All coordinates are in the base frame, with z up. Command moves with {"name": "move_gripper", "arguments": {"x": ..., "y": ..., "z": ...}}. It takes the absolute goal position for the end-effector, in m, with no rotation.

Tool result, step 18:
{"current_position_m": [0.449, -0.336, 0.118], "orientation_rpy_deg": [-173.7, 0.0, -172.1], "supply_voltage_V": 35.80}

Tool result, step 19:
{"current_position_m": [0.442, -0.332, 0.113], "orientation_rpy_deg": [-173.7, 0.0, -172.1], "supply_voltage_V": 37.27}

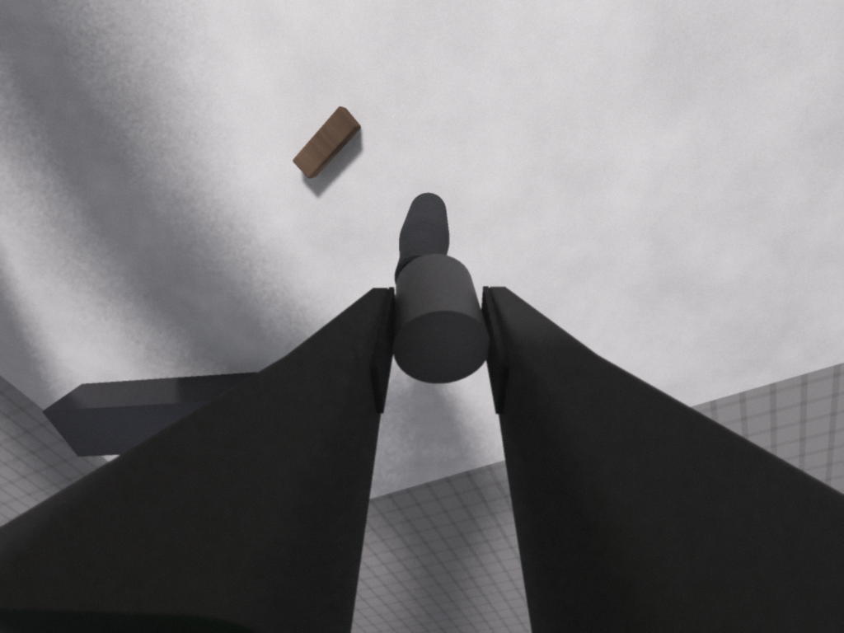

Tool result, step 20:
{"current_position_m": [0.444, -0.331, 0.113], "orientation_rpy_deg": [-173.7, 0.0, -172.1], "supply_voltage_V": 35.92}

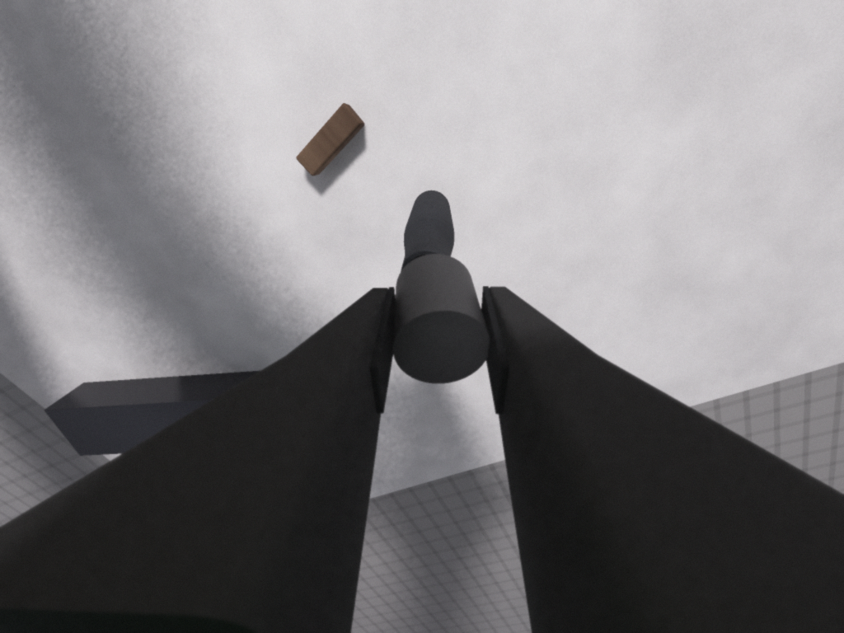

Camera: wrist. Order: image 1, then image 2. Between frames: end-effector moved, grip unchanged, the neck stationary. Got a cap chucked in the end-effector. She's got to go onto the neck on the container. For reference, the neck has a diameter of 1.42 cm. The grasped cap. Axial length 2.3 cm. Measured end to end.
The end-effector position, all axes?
[0.444, -0.331, 0.113]
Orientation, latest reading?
[-173.7, 0.0, -172.1]
